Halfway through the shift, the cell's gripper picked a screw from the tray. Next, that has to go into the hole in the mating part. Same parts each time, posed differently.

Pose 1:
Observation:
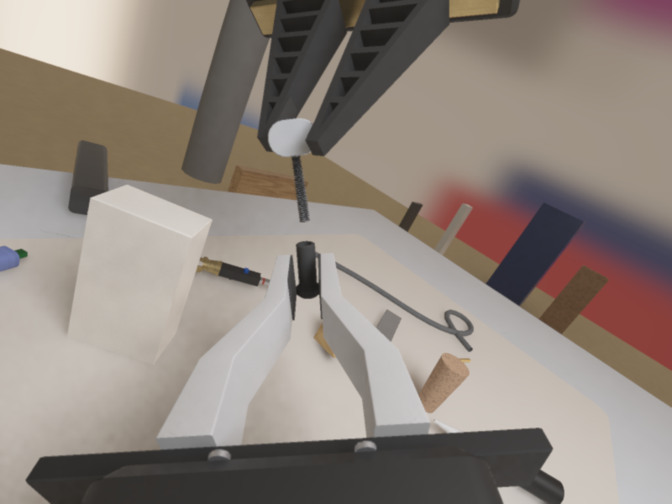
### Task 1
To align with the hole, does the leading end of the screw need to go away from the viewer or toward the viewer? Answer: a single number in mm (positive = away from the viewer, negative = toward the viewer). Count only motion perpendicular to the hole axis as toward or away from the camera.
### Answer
5.2
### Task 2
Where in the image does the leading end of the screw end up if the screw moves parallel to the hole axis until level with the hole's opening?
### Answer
(306, 247)
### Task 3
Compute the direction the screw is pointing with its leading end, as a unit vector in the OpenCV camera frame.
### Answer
[0.11, 0.95, 0.29]

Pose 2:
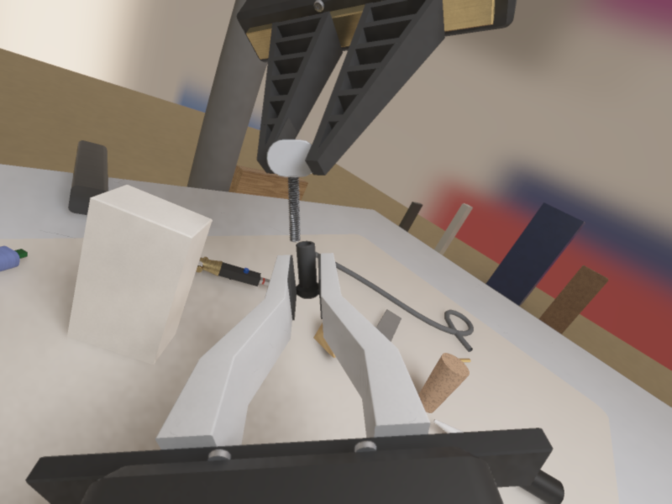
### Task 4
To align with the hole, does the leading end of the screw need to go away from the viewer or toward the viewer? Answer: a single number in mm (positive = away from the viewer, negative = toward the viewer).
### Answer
7.2
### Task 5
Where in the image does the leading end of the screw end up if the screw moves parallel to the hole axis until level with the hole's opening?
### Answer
(295, 249)
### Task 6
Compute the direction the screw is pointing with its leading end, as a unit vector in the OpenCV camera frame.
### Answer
[-0.02, 0.93, 0.36]
